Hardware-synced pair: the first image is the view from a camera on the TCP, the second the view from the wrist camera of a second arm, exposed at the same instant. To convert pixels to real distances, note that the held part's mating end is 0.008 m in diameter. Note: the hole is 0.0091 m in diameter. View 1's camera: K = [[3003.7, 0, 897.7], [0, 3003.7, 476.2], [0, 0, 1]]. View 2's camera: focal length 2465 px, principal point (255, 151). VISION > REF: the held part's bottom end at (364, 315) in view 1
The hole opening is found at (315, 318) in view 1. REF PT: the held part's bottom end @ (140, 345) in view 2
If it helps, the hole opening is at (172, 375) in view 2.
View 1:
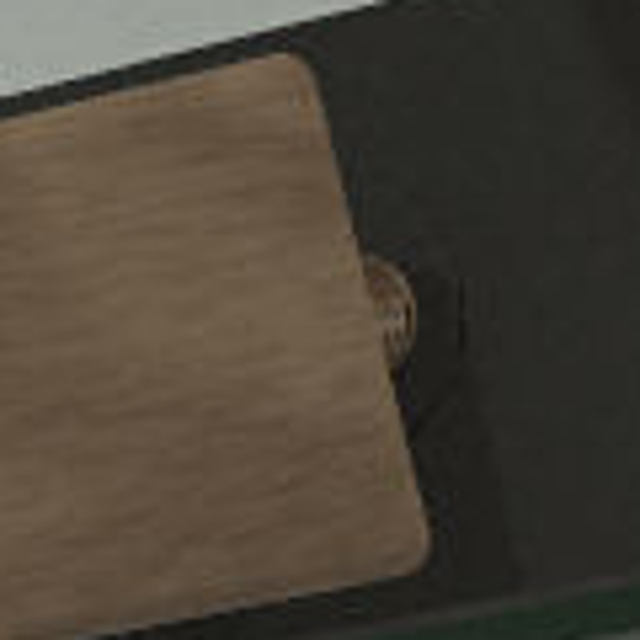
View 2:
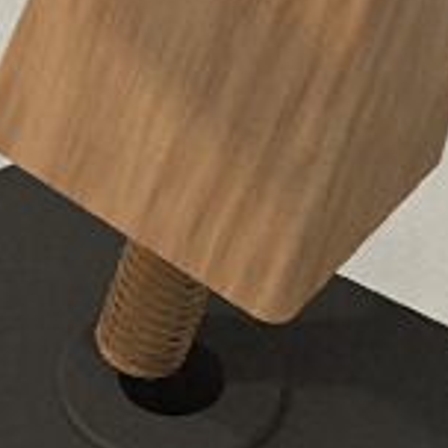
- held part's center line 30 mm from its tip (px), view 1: (82, 377)
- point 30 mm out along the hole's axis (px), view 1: (87, 289)
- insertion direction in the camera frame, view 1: [0.22, 0.00, 0.98]
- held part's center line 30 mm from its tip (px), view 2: (237, 78)
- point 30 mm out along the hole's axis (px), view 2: (193, 106)
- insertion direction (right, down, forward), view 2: [-0.08, 0.74, 0.67]
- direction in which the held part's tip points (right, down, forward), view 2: [-0.28, 0.73, 0.62]
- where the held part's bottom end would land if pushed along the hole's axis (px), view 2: (139, 353)
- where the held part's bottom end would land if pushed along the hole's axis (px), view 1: (370, 315)

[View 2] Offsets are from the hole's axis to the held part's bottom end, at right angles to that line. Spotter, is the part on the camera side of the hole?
No

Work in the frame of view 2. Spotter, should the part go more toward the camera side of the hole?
Yes

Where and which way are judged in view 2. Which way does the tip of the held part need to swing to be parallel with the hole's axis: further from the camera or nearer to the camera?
further

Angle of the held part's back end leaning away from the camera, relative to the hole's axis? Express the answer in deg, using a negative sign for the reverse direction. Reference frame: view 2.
2

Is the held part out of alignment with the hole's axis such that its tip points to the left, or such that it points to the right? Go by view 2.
left

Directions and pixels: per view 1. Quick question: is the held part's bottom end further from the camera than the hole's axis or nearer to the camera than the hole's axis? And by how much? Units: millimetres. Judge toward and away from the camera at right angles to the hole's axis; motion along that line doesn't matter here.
nearer, 4 mm

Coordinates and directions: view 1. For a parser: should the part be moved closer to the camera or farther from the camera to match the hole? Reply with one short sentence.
It should be moved farther from the camera.
